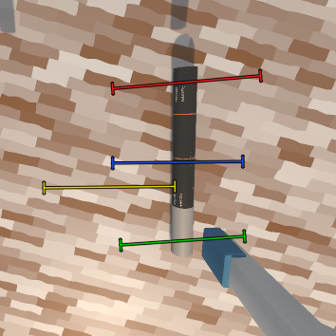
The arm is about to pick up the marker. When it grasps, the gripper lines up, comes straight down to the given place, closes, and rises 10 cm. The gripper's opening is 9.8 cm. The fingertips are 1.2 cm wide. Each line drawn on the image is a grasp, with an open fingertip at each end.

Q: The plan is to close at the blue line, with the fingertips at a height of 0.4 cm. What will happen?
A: It's held firmly, and lifts cleanly.
